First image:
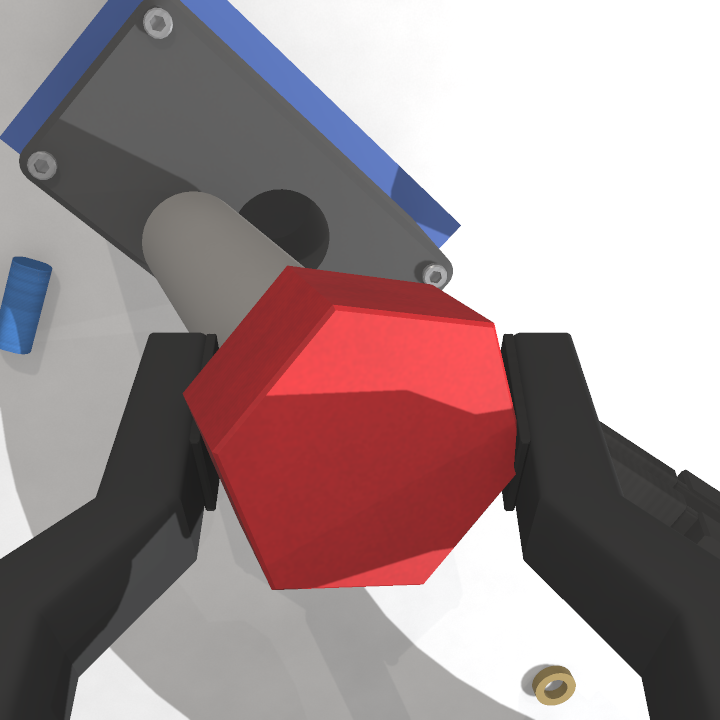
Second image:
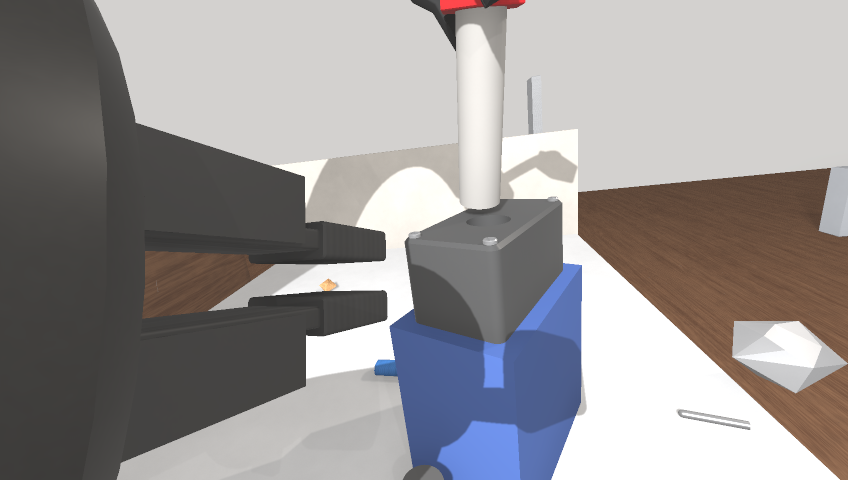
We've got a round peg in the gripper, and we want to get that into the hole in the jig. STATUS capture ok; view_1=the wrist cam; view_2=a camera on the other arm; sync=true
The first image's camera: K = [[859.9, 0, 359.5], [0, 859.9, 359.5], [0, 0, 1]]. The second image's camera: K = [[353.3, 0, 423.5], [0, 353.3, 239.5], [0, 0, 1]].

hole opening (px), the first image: (280, 237)
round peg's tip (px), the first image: (193, 242)
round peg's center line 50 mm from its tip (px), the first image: (247, 303)
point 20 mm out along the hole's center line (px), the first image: (287, 260)
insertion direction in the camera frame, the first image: [-0.15, -0.39, 0.91]
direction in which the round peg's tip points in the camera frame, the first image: [-0.37, -0.35, 0.86]
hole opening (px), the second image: (488, 220)
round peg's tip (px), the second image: (479, 201)
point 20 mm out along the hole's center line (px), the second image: (485, 184)
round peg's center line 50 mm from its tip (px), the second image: (480, 114)
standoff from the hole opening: 7 mm
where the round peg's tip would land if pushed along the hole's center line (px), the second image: (480, 212)
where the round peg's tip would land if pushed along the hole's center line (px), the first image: (194, 234)
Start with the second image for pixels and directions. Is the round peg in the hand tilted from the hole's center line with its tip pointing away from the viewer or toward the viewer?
away
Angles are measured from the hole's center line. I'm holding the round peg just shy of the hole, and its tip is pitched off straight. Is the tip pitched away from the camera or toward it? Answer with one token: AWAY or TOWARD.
AWAY
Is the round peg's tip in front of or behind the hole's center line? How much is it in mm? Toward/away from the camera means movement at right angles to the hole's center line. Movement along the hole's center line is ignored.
behind, 21 mm
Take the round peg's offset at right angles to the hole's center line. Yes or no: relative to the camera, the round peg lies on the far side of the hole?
Yes
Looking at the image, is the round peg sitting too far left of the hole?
Yes
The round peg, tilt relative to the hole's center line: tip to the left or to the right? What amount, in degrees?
left, 4°
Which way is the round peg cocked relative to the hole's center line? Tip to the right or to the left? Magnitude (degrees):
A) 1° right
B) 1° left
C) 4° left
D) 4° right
C
